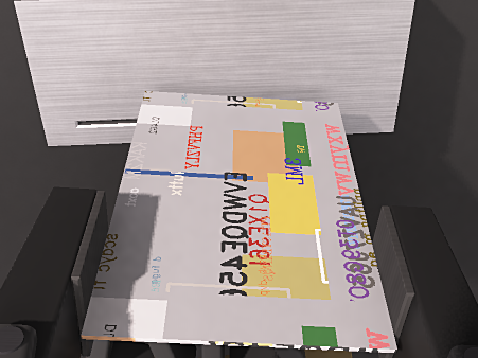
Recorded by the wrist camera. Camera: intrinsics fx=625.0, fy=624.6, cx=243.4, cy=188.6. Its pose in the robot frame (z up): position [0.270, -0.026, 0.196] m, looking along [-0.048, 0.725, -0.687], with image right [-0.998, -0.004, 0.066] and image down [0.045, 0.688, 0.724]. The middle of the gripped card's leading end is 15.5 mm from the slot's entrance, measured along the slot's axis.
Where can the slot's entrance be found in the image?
(165, 120)
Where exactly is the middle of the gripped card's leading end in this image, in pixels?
(241, 98)
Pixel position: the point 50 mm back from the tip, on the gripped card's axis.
(241, 211)
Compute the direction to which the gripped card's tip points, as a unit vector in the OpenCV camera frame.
[0.00, -0.61, 0.80]
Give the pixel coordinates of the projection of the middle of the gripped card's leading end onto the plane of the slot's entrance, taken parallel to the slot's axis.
(238, 72)
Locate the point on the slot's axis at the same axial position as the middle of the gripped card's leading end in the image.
(163, 148)
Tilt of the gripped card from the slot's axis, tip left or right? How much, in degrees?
Right, 4°
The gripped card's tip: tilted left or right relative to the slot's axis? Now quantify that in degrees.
Right, 4°
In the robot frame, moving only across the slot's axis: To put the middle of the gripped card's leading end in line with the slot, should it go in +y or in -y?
+y
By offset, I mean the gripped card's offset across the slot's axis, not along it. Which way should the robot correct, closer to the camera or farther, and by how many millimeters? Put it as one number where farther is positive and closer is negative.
+16.3 mm
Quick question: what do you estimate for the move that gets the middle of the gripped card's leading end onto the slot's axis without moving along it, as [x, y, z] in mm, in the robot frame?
[23.1, 15.5, 2.5]
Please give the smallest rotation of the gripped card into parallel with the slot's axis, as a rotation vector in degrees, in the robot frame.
[0, -4, -1]
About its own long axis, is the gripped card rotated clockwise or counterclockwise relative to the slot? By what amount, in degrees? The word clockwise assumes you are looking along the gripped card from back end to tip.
Clockwise, 4°
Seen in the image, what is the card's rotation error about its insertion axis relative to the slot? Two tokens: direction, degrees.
clockwise 4
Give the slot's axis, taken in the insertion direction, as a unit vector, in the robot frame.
[0.00, 0.16, -0.99]
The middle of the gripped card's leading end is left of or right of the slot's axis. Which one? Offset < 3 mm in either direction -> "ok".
Right
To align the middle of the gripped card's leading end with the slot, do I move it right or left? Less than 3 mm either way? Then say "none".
Left
